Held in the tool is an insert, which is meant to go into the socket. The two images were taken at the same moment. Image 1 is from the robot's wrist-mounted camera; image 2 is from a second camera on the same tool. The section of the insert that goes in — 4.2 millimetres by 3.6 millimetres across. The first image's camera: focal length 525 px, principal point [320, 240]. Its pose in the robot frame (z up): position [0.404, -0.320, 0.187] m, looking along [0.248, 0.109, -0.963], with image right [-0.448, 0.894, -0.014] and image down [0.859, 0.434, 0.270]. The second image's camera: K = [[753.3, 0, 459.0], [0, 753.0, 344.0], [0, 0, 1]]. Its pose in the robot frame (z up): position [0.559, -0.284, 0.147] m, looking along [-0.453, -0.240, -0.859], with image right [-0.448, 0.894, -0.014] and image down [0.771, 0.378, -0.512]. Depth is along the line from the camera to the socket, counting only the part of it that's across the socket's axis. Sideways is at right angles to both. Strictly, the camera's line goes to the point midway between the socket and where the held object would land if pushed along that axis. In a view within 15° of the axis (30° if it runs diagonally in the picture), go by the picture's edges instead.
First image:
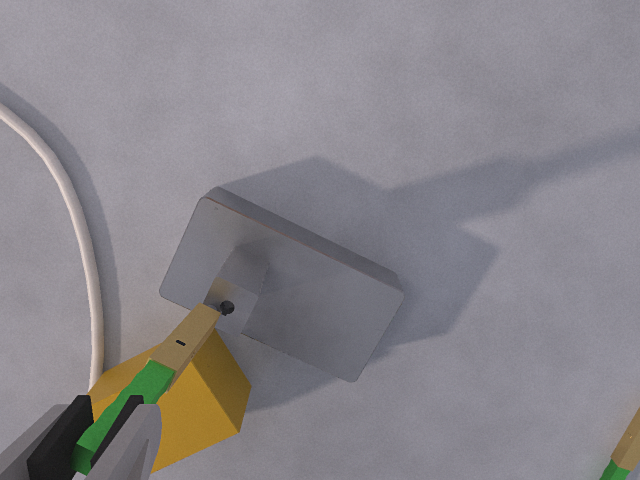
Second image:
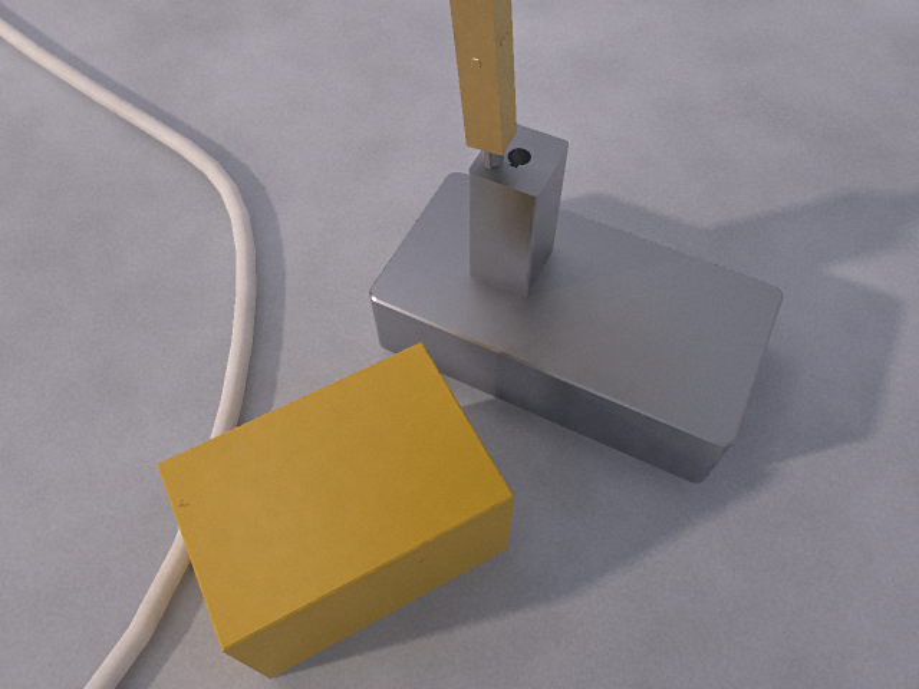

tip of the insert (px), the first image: [211, 310]
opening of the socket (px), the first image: [227, 307]
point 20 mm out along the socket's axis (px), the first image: [212, 339]
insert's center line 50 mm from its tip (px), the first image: [132, 406]
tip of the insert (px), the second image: [493, 159]
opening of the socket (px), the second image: [519, 156]
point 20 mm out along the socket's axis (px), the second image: [526, 61]
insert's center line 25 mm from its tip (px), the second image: [483, 32]
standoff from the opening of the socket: 0.3 mm
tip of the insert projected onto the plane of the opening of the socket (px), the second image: [493, 160]
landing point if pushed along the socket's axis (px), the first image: [211, 310]

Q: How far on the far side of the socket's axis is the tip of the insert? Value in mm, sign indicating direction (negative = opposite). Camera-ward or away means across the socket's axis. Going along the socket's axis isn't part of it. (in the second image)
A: -1.2

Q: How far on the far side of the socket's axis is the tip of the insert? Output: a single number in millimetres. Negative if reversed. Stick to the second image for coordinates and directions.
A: -1.2

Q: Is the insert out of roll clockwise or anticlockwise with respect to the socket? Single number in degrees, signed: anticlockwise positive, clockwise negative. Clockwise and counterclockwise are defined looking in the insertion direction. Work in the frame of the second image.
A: 1

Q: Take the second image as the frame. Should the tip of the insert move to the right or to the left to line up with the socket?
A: right

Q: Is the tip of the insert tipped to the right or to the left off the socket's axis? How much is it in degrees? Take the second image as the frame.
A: right, 5 degrees

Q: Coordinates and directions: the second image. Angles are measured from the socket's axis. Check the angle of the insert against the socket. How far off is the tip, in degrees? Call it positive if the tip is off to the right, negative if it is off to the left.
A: +5°
